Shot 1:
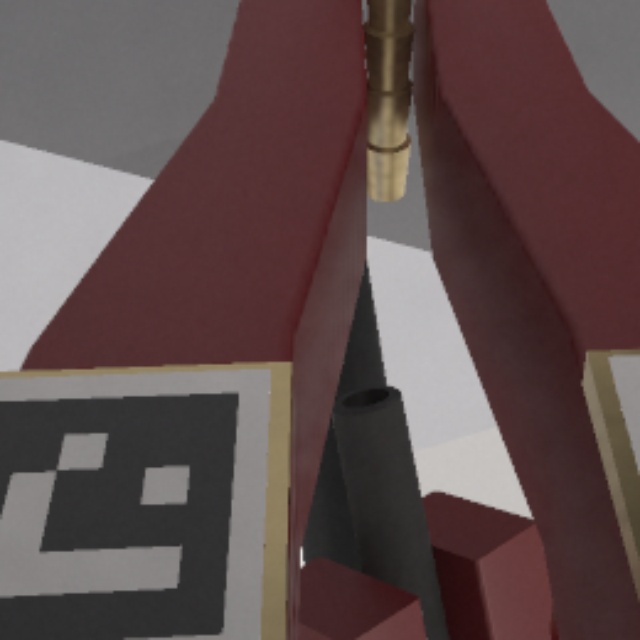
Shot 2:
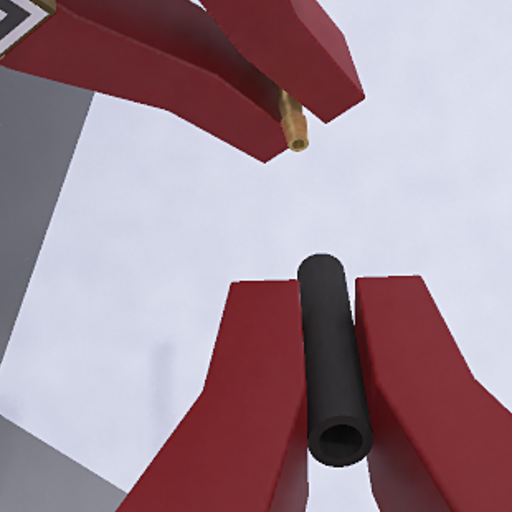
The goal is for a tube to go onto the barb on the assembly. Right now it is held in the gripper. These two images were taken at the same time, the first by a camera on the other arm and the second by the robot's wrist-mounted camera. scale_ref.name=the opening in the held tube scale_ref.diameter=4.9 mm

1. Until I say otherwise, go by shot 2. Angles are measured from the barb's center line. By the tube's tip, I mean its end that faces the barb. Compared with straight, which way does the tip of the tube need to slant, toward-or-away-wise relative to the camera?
Toward the camera
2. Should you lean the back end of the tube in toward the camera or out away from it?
away
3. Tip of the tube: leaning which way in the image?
Right
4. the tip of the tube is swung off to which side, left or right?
right
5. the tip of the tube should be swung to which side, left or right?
left
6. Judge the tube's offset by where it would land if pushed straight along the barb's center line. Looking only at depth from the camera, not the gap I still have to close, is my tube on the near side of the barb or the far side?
It's on the far side.
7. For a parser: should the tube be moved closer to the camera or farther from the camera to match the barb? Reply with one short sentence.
It should be moved closer to the camera.
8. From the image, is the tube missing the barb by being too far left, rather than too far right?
Yes
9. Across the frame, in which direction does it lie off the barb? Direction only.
left
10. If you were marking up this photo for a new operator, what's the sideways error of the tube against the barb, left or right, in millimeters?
Left, 1 mm
